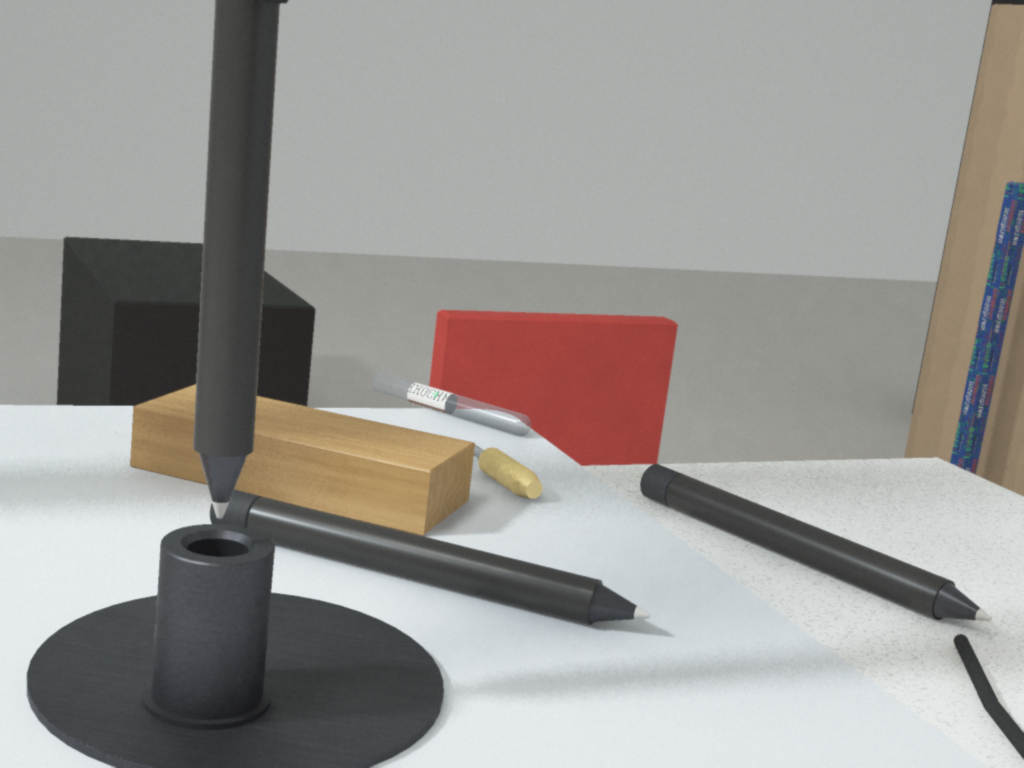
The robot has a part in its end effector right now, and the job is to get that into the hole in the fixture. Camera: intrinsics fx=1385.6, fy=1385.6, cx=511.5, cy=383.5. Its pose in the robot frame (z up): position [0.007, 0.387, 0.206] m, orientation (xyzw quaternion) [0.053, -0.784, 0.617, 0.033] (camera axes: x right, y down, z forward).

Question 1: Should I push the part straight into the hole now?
Yes. It's lined up and straight, so slide it straight in.
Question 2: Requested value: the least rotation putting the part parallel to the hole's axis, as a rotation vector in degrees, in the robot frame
[-1, -1, 0]
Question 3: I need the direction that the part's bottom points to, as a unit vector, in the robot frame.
[-0.02, 0.02, -1.00]
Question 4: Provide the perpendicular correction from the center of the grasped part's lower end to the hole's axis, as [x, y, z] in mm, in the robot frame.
[-0.2, 0.1, 0.0]
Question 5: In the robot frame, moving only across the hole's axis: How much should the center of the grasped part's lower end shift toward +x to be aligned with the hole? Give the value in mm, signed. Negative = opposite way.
0
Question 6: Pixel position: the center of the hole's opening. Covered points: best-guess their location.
(218, 543)
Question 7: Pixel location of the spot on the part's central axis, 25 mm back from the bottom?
(225, 413)
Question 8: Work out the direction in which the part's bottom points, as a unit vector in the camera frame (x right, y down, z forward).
[-0.10, 0.97, 0.21]
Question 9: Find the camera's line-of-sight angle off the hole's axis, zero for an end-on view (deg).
69
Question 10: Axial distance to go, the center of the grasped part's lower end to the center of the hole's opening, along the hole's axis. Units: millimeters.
6 mm
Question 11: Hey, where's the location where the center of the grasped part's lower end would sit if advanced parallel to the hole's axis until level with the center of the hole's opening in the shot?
(217, 542)
